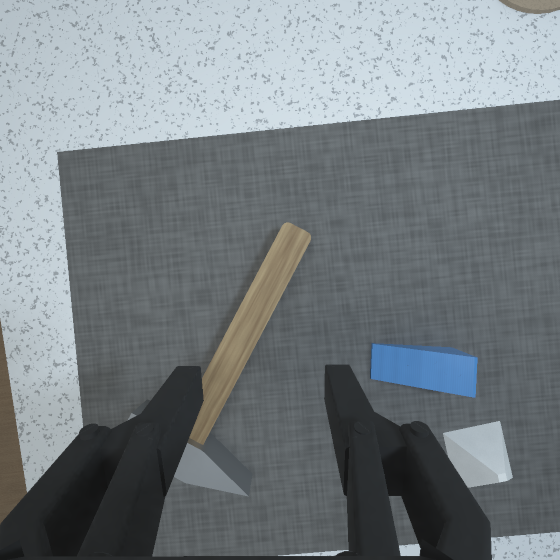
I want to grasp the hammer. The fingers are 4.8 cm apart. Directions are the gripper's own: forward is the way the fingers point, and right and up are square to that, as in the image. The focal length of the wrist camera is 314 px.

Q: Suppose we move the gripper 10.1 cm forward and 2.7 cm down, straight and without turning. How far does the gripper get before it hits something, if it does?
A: All the way

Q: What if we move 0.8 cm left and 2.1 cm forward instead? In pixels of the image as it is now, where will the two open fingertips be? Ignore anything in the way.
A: (196, 358) and (301, 357)

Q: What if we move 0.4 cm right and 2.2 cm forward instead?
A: (221, 357) and (326, 355)

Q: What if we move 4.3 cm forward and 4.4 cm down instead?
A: (227, 409) and (313, 408)

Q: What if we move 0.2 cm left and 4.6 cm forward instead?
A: (220, 334) and (310, 333)

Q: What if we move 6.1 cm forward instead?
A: (228, 323) and (311, 322)

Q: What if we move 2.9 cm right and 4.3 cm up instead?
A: (274, 277) and (410, 275)

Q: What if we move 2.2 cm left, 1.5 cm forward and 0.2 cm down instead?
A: (161, 369) and (270, 368)
